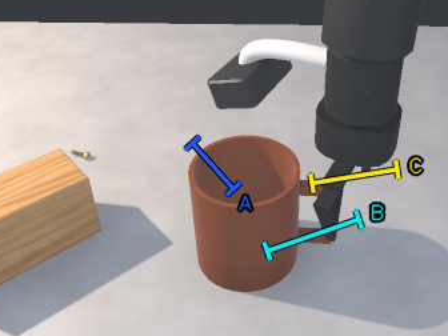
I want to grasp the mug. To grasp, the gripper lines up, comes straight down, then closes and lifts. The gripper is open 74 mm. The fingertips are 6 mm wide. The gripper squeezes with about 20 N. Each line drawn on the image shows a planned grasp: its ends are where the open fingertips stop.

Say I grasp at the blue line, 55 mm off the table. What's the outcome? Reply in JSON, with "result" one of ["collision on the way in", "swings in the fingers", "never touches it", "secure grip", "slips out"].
{"result": "secure grip"}
